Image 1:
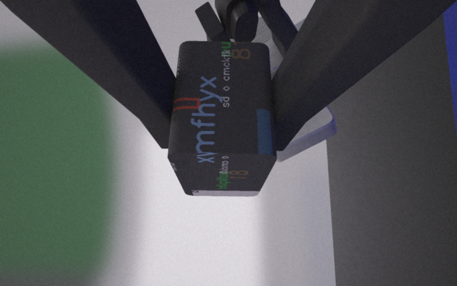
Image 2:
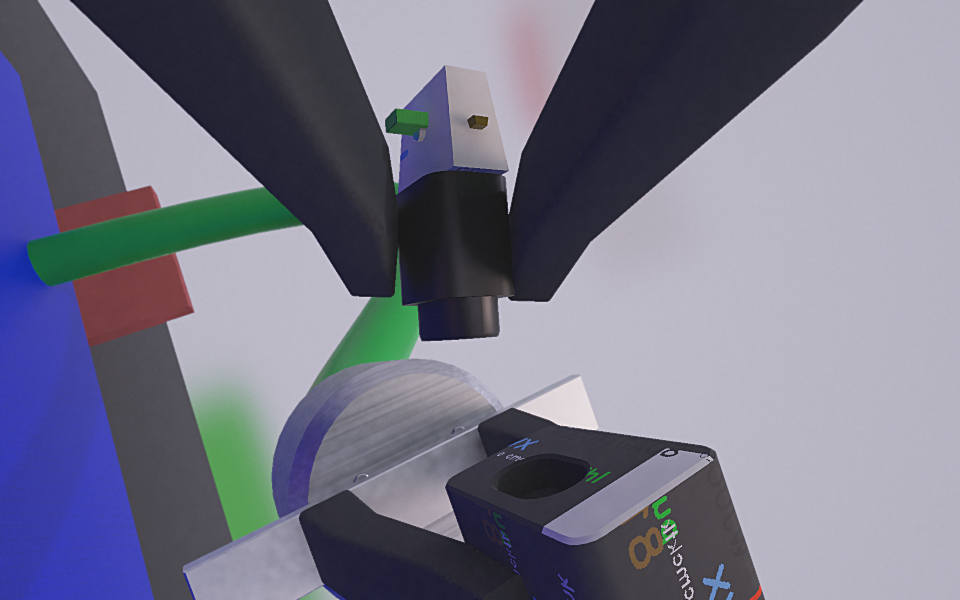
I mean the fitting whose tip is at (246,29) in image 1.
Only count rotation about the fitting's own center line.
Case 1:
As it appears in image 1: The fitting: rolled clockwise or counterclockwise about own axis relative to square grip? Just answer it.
clockwise
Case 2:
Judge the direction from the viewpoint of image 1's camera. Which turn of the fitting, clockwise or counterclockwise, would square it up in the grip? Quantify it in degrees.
counterclockwise, 26°
